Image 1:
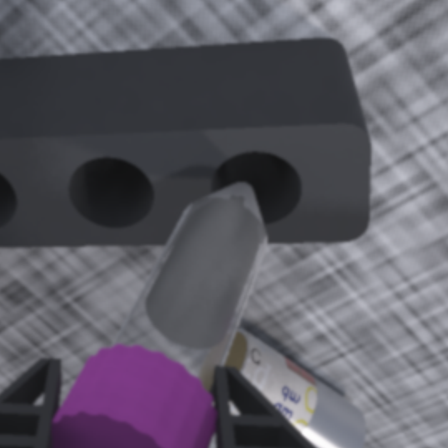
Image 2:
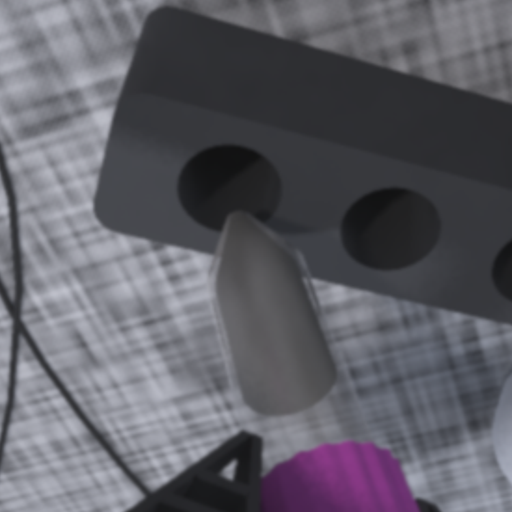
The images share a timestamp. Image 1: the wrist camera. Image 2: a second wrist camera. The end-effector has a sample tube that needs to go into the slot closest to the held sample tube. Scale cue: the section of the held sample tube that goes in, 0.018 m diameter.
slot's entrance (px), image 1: [255, 189]
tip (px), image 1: [242, 190]
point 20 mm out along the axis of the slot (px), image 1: [257, 246]
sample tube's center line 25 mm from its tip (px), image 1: [210, 261]
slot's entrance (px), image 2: [229, 190]
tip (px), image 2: [238, 219]
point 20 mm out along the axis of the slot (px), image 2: [225, 251]
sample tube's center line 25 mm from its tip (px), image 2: [267, 312]
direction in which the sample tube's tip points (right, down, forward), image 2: [-0.25, -0.60, 0.76]
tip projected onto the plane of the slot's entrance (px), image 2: [239, 206]
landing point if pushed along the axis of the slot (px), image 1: [242, 178]
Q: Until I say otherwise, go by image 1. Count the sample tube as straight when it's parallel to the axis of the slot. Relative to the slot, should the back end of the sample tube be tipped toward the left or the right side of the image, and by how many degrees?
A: Toward the right side, 14 degrees
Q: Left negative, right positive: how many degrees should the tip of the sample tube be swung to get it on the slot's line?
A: -14°
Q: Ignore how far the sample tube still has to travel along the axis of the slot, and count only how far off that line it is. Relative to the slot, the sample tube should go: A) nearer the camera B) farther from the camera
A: B
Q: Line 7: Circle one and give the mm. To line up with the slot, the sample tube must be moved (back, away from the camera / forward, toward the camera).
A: Back, away from the camera, 3 mm
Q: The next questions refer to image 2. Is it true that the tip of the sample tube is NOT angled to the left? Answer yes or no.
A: no
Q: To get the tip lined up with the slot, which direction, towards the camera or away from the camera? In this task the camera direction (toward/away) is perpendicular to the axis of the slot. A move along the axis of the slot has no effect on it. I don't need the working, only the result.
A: towards
